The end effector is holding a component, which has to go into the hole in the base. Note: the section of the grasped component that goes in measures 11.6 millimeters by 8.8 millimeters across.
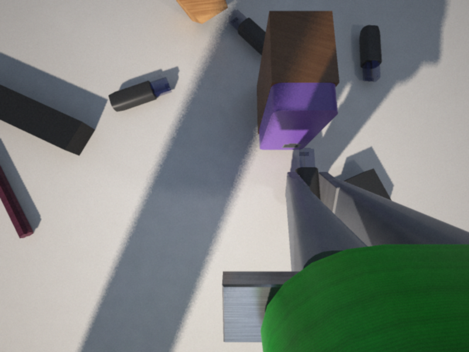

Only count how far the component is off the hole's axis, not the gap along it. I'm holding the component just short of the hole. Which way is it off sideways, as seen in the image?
Right.
